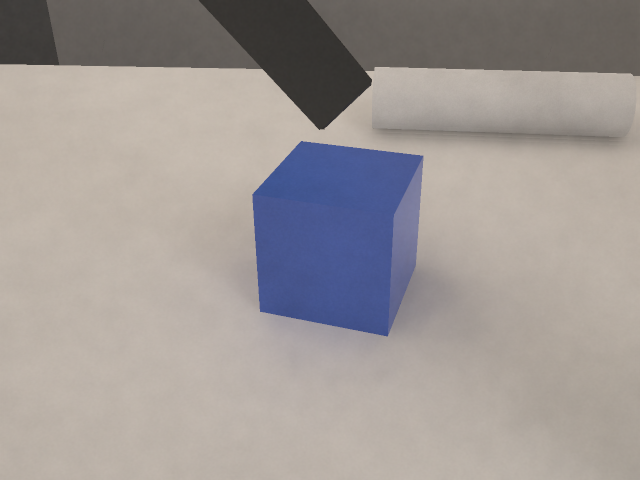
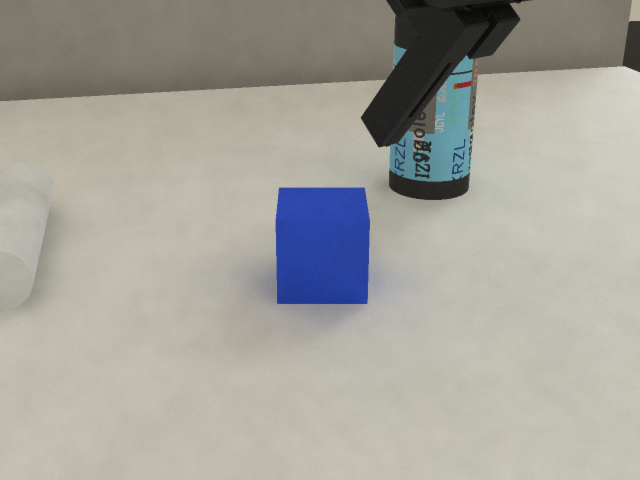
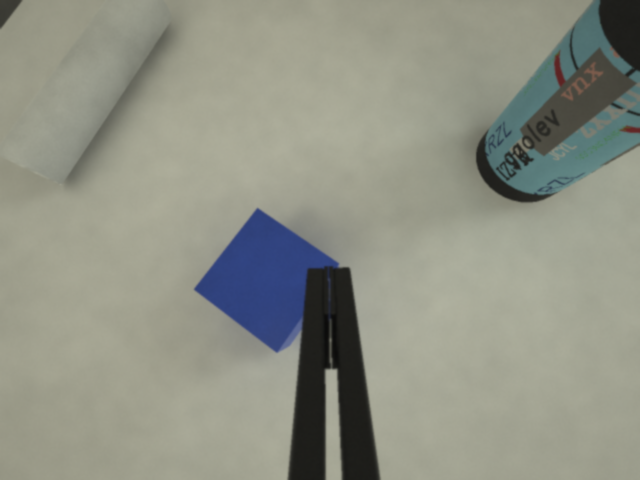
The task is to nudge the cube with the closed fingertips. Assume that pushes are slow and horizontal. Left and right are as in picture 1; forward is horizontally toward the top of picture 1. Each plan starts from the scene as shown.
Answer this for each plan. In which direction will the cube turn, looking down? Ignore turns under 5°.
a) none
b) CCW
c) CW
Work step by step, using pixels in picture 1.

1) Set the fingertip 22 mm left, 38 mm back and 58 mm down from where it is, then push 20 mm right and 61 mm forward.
Center of mass: (342, 233)
Path: (269, 324) to (332, 227)
The line of the push goes through the center of mass.
That leaves almost no lever to turn it.
Answer: a

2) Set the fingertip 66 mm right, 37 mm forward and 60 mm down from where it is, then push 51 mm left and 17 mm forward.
Center of mass: (342, 233)
Path: (503, 212) to (371, 194)
Looking along the push, its line passes 23 mm right of the center of mass.
Pushing on the right turns it counterclockwise.
Answer: b

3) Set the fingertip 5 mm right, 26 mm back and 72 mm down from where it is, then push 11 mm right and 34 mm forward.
Center of mass: (342, 233)
Path: (357, 336) to (383, 279)
Looking along the push, its line passes 22 mm right of the center of mass.
Pushing on the right turns it counterclockwise.
Answer: b
